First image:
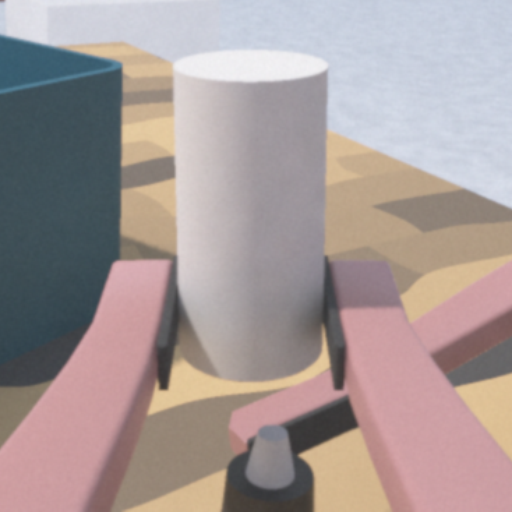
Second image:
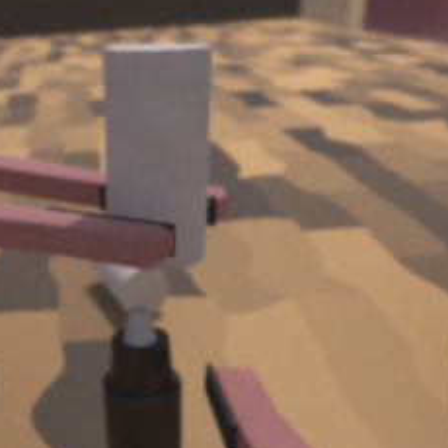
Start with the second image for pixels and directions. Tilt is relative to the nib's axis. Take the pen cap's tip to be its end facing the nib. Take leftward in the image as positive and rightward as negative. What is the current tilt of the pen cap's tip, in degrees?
2°
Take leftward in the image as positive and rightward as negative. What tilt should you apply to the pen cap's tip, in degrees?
-2°
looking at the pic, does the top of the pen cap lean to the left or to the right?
right
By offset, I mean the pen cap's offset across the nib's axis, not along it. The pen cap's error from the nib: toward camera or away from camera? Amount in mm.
Away from camera, 1.8 mm.
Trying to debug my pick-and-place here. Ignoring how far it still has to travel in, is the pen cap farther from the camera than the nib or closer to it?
Farther
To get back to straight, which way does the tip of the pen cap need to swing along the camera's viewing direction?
Away from the camera
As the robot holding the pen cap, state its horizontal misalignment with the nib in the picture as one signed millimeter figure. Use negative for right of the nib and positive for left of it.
-3.4 mm
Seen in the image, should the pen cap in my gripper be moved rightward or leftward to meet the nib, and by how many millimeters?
Leftward, 3.4 mm
